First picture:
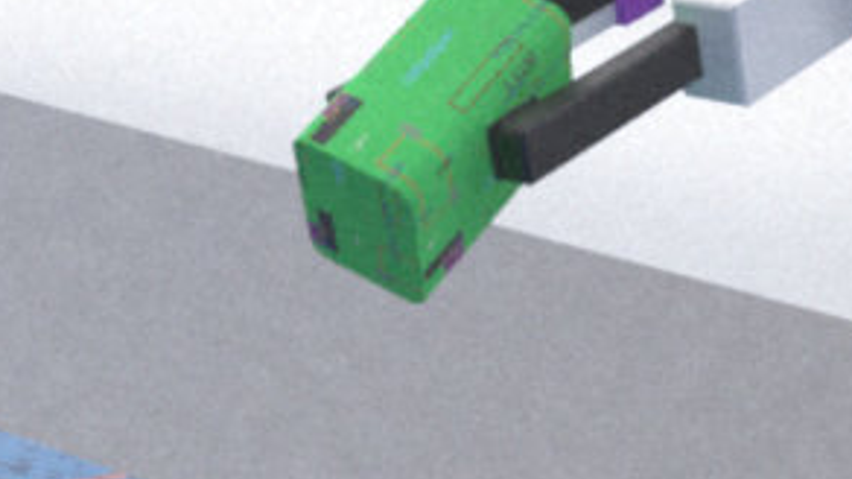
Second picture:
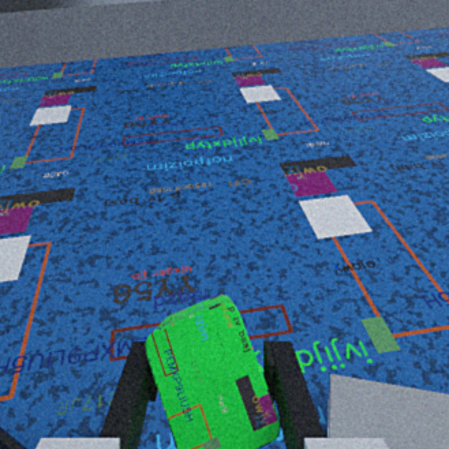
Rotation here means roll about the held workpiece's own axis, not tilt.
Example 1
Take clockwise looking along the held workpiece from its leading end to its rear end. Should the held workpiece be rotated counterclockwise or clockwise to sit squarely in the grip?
Counterclockwise
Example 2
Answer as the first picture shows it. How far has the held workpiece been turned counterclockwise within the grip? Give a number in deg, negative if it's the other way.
-21
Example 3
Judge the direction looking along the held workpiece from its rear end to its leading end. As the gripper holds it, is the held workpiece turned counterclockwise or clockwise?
Counterclockwise
